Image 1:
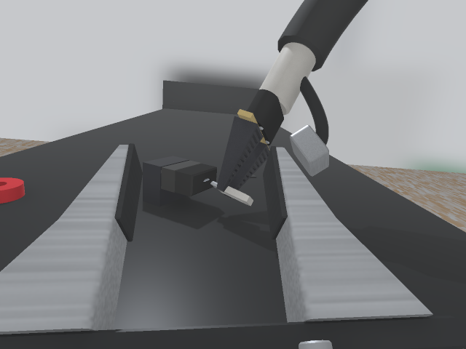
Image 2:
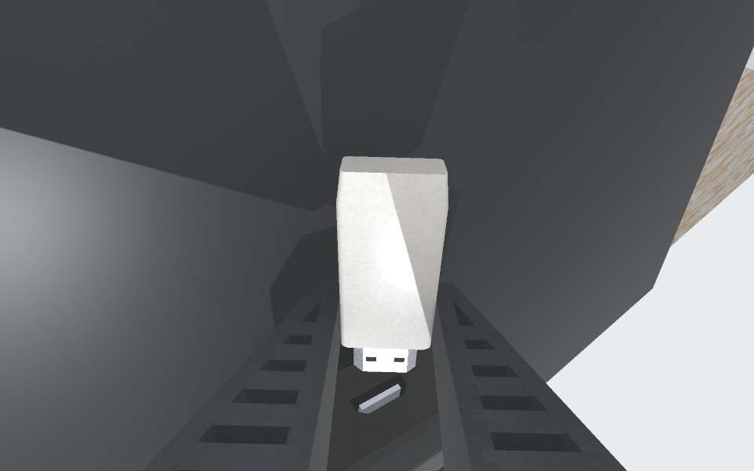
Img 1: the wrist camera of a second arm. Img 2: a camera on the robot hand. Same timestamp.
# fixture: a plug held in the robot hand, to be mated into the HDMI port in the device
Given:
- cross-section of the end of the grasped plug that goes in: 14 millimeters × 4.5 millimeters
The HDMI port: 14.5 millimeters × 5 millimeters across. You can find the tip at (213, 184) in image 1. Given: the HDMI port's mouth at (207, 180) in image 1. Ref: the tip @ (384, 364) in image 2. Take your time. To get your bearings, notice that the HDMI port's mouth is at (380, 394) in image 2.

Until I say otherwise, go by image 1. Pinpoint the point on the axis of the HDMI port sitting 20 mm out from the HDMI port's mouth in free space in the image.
(222, 184)

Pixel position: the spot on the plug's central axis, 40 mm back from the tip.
(243, 198)

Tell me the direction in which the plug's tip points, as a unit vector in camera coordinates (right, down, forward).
[-0.83, -0.36, 0.43]

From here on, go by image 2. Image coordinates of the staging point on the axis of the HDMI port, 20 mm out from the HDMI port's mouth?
(389, 346)

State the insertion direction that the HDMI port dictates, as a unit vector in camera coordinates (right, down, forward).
[-0.09, 0.75, 0.66]

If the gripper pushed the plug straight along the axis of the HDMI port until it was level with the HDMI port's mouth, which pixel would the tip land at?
(380, 386)

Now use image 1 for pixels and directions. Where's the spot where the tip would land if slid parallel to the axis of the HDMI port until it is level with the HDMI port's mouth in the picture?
(206, 182)

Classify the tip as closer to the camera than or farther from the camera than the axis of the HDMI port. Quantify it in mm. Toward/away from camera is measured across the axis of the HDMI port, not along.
0 mm

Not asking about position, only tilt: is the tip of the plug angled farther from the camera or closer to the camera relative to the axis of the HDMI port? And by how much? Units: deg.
closer, 2°

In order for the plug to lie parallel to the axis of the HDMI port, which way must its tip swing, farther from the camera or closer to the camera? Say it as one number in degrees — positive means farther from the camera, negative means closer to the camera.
2

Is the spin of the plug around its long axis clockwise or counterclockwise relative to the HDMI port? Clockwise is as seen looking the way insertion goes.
clockwise

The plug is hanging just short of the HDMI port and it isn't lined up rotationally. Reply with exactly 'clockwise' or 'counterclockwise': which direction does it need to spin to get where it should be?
counterclockwise

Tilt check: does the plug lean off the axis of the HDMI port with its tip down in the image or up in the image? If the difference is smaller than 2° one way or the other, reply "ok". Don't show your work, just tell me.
up
